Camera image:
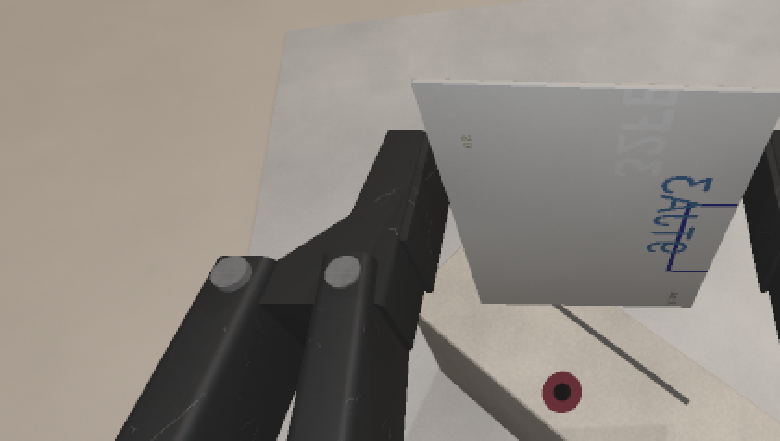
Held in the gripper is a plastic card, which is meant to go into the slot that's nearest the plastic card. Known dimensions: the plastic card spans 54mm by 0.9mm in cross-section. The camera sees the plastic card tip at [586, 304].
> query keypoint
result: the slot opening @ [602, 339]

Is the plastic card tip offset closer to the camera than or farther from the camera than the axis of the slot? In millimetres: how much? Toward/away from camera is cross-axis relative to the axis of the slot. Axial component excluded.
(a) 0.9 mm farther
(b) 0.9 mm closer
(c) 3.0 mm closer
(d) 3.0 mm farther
d

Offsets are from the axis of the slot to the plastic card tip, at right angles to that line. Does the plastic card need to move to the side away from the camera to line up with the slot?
No

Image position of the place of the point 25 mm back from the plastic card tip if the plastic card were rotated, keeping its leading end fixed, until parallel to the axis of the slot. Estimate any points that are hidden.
[587, 255]

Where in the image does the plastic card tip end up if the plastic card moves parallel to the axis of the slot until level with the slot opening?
[586, 327]

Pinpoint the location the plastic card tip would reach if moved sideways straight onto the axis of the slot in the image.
[603, 316]

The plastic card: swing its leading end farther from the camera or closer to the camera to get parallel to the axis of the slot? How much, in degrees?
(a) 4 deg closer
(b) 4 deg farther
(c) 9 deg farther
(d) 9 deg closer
a

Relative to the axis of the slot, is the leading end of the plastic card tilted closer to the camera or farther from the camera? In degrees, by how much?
4 deg farther

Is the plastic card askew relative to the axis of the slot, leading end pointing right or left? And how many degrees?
1 deg left

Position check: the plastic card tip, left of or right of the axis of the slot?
left

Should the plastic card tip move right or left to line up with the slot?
right

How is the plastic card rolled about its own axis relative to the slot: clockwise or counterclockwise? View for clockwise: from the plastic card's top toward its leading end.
counterclockwise

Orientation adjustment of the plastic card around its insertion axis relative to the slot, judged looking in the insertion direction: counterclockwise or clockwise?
clockwise

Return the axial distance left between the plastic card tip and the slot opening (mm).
14.8

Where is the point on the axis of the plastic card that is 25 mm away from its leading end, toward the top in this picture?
[589, 263]
